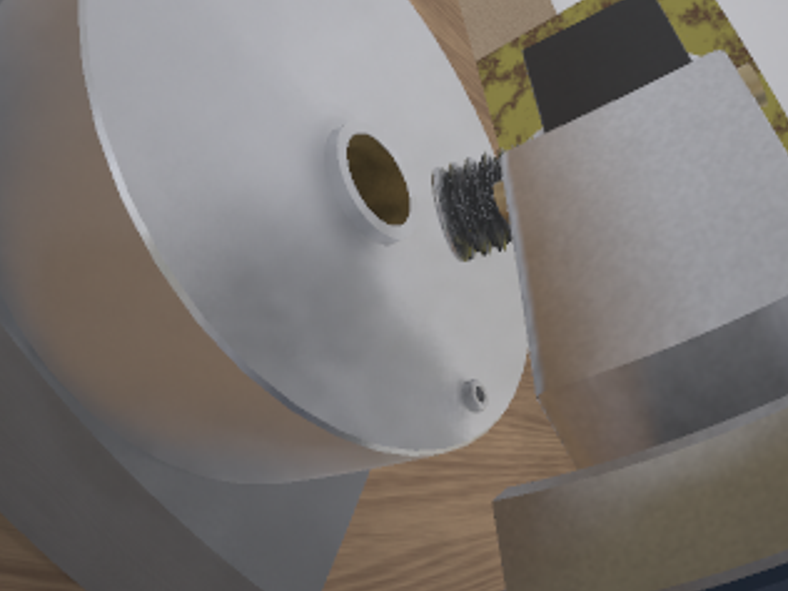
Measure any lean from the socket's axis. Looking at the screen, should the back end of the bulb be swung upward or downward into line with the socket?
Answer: upward
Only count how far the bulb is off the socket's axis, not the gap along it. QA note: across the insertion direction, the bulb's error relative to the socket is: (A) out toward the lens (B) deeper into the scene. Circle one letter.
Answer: A
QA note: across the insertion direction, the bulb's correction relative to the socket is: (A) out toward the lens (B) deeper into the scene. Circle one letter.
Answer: B
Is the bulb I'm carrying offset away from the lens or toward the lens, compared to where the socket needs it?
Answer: It's offset toward the lens.
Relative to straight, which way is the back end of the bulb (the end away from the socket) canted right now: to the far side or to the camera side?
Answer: Far side
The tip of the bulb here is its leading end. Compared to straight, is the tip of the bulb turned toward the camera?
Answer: Yes
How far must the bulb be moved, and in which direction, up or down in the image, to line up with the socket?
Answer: 10.6 mm up
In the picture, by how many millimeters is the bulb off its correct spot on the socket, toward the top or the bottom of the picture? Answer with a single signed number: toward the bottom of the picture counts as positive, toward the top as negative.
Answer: +10.6 mm
